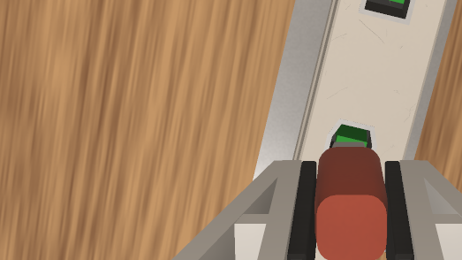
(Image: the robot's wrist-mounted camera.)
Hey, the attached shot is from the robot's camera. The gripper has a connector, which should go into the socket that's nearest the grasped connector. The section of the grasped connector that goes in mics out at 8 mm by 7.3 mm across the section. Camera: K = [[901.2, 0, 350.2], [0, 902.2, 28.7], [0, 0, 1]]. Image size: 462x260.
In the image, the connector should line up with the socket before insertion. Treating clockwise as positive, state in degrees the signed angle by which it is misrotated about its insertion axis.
-14°

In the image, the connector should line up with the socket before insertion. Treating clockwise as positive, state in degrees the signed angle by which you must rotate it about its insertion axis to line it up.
+14°

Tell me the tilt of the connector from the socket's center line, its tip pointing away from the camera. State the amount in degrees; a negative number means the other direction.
6

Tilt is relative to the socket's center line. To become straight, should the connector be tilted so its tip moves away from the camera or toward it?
It should be tilted so its tip moves toward the camera.

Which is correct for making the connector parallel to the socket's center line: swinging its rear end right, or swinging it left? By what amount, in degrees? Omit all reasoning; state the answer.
left, 1°

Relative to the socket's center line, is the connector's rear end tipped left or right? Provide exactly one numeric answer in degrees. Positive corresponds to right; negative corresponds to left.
1

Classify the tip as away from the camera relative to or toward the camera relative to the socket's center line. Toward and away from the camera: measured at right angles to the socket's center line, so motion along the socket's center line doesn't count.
toward

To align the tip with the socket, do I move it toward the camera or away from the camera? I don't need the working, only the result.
away

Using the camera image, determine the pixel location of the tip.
(348, 160)

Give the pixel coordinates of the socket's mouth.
(351, 144)

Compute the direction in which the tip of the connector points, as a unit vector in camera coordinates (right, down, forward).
[-0.01, -0.09, 1.00]

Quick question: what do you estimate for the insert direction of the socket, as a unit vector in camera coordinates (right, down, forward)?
[0.00, -0.19, 0.98]

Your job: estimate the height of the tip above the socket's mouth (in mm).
14 mm

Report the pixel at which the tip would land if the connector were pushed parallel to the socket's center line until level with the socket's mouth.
(348, 137)

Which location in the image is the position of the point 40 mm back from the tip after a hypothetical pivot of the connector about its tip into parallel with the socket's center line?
(348, 250)

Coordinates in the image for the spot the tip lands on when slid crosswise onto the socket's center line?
(351, 168)

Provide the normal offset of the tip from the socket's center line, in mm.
2 mm
